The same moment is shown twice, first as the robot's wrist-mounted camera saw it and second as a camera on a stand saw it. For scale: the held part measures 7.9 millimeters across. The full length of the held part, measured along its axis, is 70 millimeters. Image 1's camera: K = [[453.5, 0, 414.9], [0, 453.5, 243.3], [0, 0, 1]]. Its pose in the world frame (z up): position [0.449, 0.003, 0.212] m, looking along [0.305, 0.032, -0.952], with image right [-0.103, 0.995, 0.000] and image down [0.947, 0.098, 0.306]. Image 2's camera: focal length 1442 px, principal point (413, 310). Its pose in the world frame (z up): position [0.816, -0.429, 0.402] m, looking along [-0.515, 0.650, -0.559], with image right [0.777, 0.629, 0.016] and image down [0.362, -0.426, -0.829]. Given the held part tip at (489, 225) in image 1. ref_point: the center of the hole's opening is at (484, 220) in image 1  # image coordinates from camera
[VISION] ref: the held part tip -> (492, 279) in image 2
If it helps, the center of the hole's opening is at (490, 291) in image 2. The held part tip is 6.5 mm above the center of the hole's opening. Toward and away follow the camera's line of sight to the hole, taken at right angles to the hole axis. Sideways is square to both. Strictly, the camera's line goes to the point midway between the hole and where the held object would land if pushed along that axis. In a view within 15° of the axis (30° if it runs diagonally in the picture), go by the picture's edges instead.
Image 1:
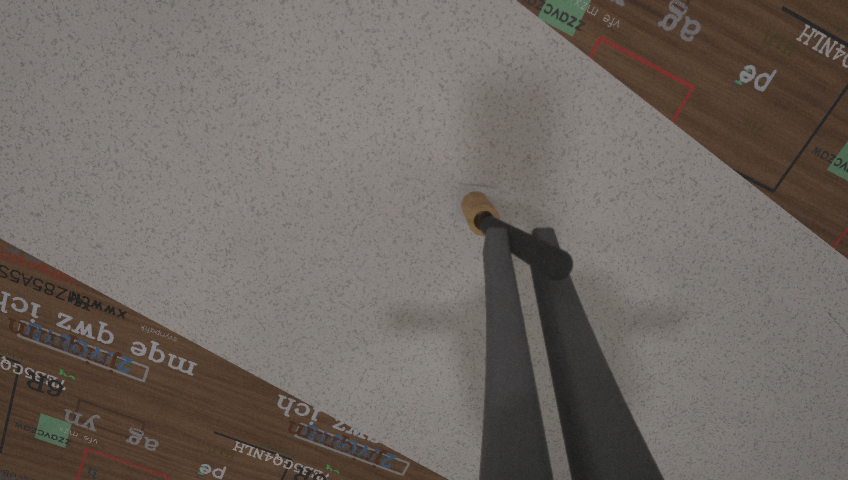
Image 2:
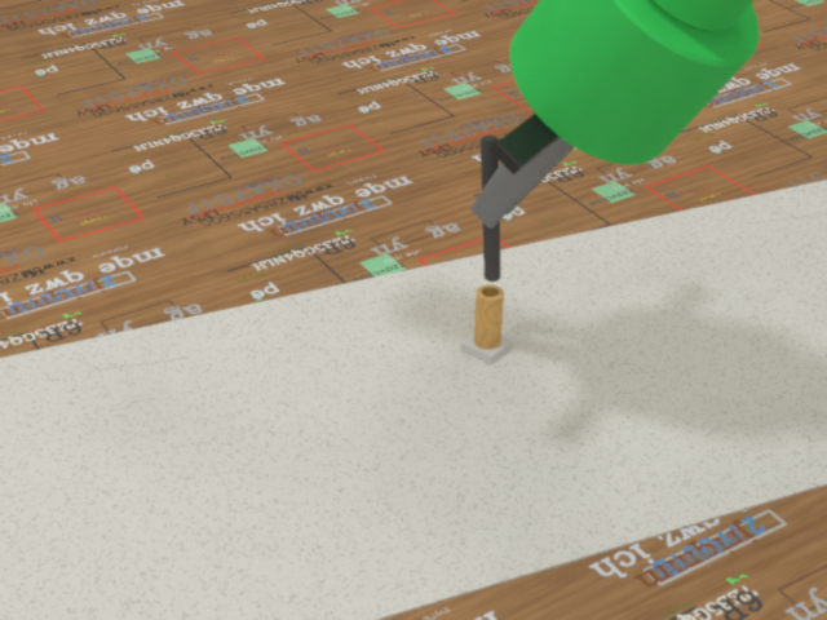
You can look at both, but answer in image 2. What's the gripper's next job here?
Tilt the held part's tail end 4° right and 8° closer to the camera, pivoting on its tip. Shift the held part 1 mm left and 1 mm closer to the camera. Then guide it straight in.
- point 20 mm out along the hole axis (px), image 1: (491, 234)
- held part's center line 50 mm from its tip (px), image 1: (532, 250)
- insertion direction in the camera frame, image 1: [0.00, -0.31, 0.95]
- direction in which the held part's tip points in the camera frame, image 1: [-0.08, -0.18, 0.98]
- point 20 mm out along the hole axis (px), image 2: (492, 255)
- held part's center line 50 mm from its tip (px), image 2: (490, 178)
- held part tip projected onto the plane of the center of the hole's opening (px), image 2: (491, 291)
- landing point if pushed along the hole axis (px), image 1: (486, 221)
